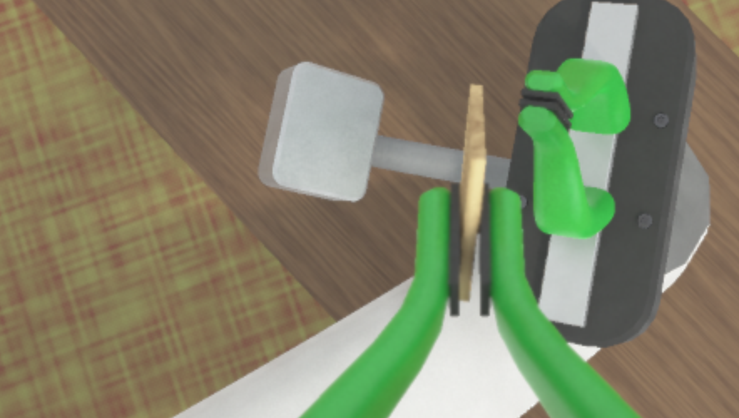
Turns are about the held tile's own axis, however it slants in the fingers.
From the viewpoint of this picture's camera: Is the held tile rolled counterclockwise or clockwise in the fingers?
Clockwise
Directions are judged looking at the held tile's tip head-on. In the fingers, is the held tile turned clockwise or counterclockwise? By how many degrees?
Counterclockwise, 5°
